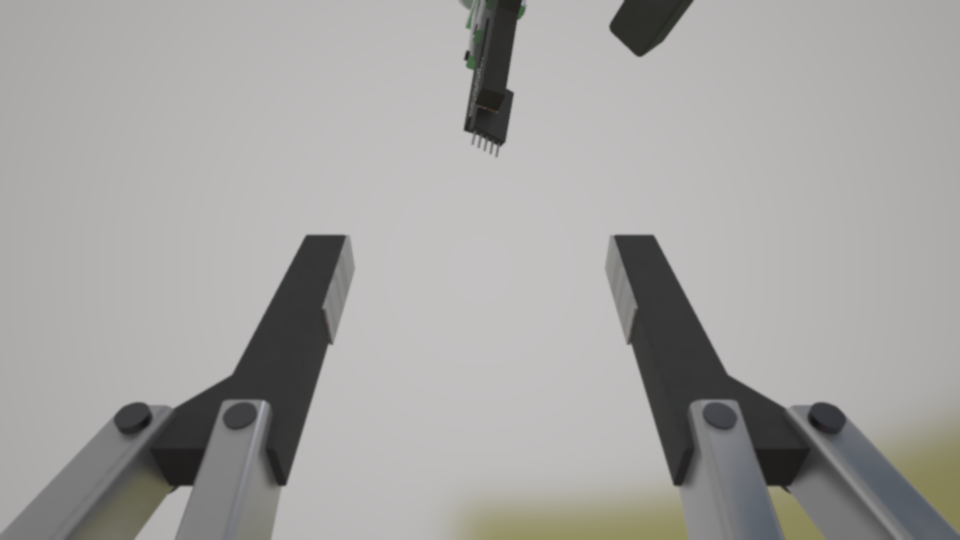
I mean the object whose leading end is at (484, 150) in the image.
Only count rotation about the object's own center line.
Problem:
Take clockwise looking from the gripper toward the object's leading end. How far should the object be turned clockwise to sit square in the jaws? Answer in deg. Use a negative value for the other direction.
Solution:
14

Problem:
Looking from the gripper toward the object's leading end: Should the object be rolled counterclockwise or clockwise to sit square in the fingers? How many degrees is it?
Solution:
14 degrees clockwise
